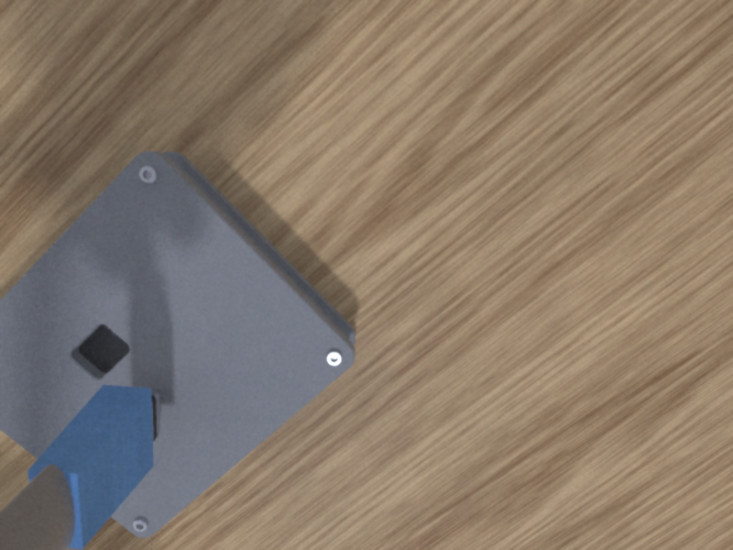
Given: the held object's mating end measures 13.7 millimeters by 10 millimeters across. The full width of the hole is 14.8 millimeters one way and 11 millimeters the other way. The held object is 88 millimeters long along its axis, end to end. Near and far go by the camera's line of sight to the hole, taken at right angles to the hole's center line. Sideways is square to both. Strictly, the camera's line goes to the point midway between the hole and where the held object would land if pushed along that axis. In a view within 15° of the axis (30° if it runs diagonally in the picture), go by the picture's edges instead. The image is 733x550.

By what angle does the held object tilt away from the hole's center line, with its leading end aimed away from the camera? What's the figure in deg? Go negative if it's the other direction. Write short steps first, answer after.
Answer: If it were straight, the held object would be seen about 37° from end-on
It's seen about 37° from end-on
Its rear end leans 37 - 37 = 0°
Final answer: 0

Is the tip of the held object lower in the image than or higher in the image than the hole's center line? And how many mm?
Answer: Lower, 19.7 mm

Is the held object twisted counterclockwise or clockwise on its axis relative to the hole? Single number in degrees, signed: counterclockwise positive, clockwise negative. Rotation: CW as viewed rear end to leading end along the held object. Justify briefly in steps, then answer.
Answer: Across its leading end, its midline runs from (142, 399) to (160, 400)
Matched to the hole, that would run from (145, 394) to (158, 405)
So it's rolled about 42° counterclockwise
Final answer: 42

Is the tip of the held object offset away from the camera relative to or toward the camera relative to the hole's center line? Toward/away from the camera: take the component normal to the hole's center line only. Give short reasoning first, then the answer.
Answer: Leading end at (151, 400), hole at (99, 352)
Gap along the axis ≈ 2.0 mm
Pushed straight in, it lands at (154, 396)
Its miss has a component of 3.4 px toward the camera
Scale that way ≈ 3.15 px/mm
Offset = 3.4 / 3.15 = 1.1 mm
Final answer: Toward

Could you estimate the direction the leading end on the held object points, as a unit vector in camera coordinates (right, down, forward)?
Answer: [-0.01, -0.25, 0.97]

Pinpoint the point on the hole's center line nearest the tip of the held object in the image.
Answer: (95, 355)

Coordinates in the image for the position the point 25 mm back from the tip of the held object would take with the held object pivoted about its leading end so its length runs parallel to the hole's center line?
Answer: (104, 455)

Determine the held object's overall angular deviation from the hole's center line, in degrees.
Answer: 0°
